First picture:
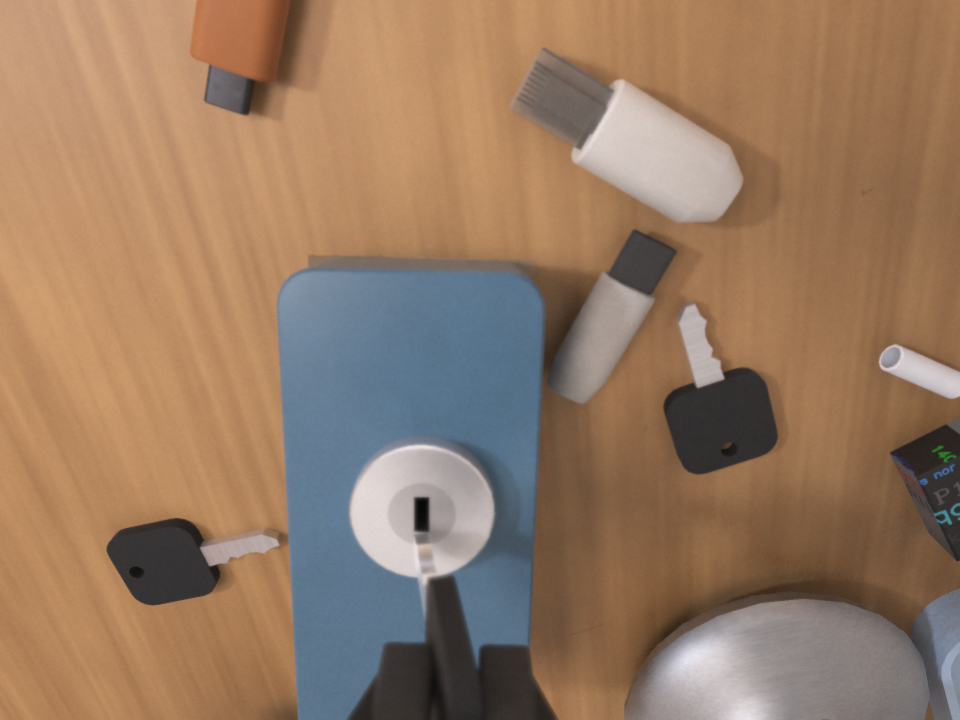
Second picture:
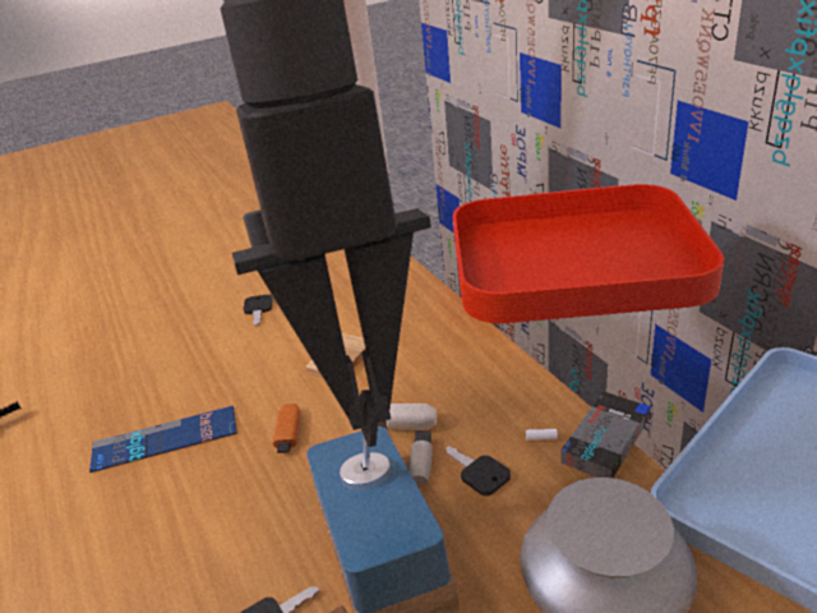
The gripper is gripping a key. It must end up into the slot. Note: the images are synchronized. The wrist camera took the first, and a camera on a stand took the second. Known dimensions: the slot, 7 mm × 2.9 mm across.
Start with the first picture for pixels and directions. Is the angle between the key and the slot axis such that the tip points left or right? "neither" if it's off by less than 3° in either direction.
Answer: Left
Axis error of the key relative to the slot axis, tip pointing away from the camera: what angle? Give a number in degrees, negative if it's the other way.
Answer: -7.6
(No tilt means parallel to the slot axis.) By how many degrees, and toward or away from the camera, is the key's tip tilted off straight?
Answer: 7.6 degrees, toward the camera.
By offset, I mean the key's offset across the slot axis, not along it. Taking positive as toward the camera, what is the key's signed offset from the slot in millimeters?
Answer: -4 mm
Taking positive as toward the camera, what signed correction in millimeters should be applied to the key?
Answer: +4 mm
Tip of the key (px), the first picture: (420, 538)
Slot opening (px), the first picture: (421, 514)
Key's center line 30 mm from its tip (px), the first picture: (446, 674)
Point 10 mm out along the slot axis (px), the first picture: (417, 542)
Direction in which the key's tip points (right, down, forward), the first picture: [-0.21, -0.38, 0.90]
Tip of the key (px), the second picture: (365, 466)
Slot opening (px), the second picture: (364, 466)
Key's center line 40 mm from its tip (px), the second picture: (369, 404)
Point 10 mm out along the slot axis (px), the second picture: (361, 451)
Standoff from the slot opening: 2 mm
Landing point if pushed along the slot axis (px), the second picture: (366, 470)
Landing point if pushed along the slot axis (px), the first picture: (421, 532)
